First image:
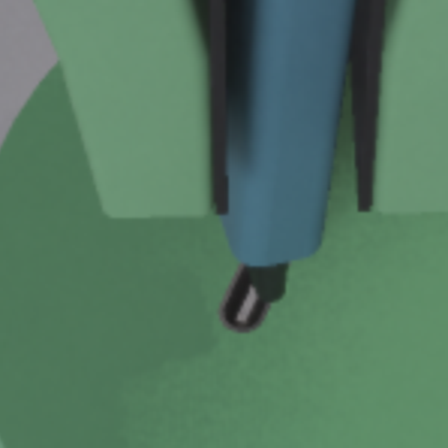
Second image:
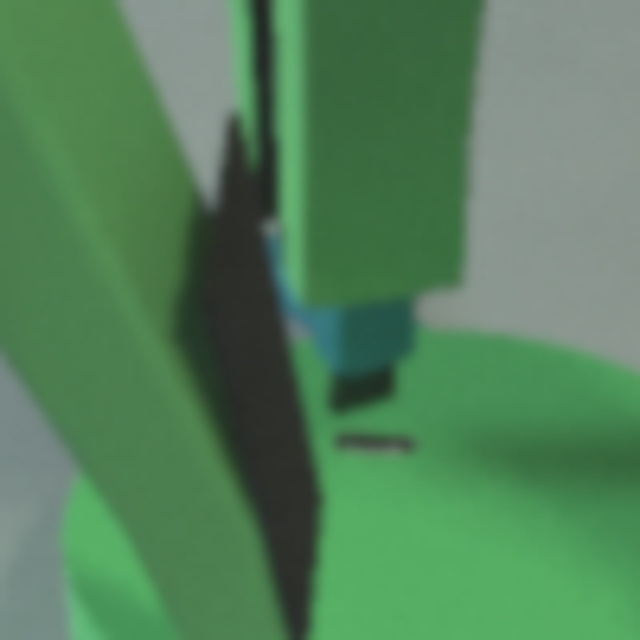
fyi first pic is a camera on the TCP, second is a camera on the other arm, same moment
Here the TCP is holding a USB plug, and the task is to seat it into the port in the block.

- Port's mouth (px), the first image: (255, 284)
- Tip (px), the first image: (260, 261)
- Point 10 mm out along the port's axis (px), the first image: (255, 219)
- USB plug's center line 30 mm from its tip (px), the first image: (285, 31)
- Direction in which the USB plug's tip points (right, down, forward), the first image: [-0.04, 0.64, 0.77]
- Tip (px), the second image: (362, 403)
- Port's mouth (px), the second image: (374, 443)
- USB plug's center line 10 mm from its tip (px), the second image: (364, 328)
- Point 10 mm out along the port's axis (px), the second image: (373, 368)
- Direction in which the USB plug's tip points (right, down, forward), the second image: [-0.10, 0.80, 0.60]
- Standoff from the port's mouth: 5.9 mm
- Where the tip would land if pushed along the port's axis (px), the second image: (362, 447)
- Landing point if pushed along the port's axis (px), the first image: (260, 299)
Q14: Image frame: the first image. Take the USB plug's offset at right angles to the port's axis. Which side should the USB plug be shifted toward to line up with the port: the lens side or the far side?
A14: the far side
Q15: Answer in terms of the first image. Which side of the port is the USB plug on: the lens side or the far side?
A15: the lens side
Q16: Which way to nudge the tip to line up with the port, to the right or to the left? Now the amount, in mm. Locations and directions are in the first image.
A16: Left, 0.4 mm
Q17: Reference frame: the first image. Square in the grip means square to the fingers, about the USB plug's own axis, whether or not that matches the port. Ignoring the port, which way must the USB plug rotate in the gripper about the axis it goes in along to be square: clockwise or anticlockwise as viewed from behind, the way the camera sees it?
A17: clockwise
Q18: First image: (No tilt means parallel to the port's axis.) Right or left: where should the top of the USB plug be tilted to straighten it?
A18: left
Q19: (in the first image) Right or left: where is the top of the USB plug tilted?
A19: right
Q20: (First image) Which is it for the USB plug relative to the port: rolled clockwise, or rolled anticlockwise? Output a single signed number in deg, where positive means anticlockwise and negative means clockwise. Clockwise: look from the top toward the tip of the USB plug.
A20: 37.8
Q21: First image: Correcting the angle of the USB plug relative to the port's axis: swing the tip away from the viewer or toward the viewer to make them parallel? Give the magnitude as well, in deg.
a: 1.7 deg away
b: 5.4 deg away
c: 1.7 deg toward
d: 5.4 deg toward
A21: a
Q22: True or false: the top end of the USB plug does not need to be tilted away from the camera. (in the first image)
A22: True
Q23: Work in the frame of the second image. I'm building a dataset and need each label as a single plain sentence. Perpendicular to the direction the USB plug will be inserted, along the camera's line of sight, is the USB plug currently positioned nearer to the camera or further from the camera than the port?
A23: It is positioned nearer to the camera.
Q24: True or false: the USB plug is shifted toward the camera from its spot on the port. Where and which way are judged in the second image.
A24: True
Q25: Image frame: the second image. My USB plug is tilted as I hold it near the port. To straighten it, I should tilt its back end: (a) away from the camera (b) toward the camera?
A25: a
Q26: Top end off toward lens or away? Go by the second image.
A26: toward
